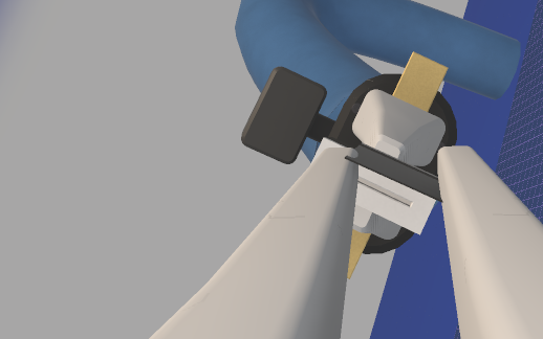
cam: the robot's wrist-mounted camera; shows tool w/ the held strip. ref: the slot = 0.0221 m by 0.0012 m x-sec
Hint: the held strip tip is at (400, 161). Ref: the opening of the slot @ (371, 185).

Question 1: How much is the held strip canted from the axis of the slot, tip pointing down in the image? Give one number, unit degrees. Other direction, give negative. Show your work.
Tip at (400, 161)
30 mm back along its center line: (399, 172)
If it were straight, that would be at (401, 167)
The difference has a component of 5.2 px down in the image
At about 4.88 px/mm, that's 5.2 / 4.88 = 1.1 mm
Its rear end leans asin(1.1 / 30) = 2° that way, so its tip points up in the image
Answer: -2
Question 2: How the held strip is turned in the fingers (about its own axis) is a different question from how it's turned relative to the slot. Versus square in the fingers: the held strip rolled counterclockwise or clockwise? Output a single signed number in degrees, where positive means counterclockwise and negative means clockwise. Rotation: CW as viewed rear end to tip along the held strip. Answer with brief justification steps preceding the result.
Across its tip, its midline runs from (362, 144) to (438, 178)
Square in the fingers, that would run from (359, 161) to (442, 160)
So it's rolled about 25° clockwise
Answer: -25
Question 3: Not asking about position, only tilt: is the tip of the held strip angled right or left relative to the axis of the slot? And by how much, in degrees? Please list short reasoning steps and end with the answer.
Tip at (400, 161)
30 mm back along its center line: (399, 172)
If it were straight, that would be at (401, 167)
The difference has a component of 1.5 px left
At about 4.84 px/mm, that's 1.5 / 4.84 = 0.3 mm
Its rear end leans asin(0.3 / 30) = 1° that way, so its tip points right
Answer: 1° right
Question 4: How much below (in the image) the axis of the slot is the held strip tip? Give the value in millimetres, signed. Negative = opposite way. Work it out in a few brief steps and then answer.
Tip at (400, 161), slot at (371, 185)
Gap along the axis ≈ 2.8 mm
Pushed straight in, it lands at (400, 160)
Its miss has a component of 25.1 px up in the image
Scale that way ≈ 3.98 px/mm
Offset = 25.1 / 3.98 = 6.3 mm
Answer: -6.3
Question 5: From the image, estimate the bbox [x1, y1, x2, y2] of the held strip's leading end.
[362, 143, 439, 179]
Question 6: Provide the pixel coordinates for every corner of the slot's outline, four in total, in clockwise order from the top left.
(333, 164), (412, 202), (409, 206), (331, 169)
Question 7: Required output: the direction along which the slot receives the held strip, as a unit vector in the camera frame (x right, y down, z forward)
[0.01, 0.09, 1.00]
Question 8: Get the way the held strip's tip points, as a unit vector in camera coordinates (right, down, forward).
[0.02, 0.06, 1.00]
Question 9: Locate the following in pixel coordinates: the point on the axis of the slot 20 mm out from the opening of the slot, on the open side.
(368, 192)
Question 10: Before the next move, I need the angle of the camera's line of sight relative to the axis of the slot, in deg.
5
